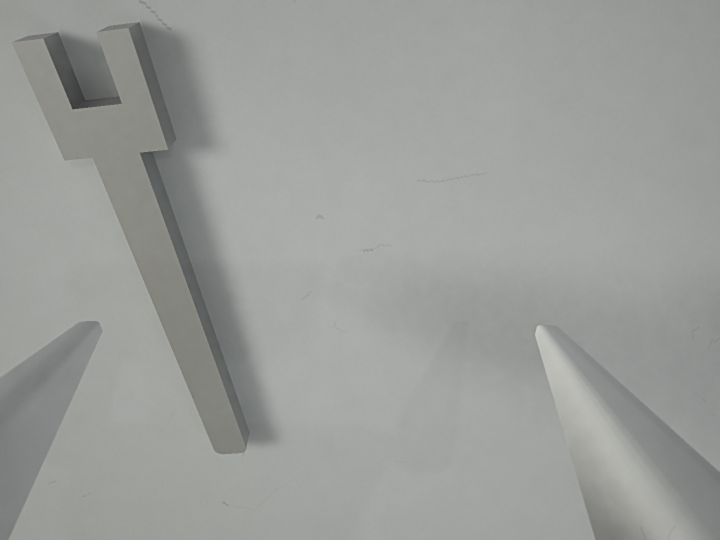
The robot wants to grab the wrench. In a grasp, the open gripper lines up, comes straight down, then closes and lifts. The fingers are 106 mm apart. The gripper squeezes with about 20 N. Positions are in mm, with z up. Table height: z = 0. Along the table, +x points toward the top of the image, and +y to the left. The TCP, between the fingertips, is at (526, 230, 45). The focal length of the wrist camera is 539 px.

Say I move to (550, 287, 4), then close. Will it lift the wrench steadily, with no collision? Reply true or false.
true

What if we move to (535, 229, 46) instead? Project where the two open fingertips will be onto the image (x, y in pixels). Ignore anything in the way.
(91, 300) and (548, 304)

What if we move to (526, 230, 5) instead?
(153, 242) and (501, 245)

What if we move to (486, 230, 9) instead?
(175, 346) and (486, 348)
